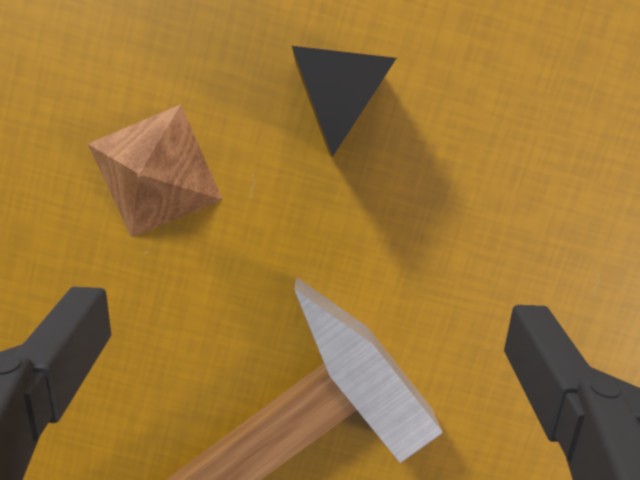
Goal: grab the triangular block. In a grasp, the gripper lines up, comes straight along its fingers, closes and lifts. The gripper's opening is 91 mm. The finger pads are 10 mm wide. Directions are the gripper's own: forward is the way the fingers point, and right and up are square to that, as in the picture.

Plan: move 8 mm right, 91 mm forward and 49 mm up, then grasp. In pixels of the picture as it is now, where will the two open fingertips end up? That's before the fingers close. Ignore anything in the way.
(209, 48) and (475, 60)

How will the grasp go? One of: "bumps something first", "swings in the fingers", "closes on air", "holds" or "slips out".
holds

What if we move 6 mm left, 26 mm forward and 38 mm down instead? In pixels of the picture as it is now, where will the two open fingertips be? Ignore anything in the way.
(133, 376) and (438, 388)

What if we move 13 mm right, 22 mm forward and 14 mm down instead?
(191, 317) and (522, 330)

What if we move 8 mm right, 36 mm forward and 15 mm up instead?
(179, 198) and (508, 212)

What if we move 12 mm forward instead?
(127, 287) and (494, 302)

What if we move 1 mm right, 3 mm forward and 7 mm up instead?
(114, 279) and (513, 295)

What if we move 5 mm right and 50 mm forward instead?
(181, 228) and (474, 240)
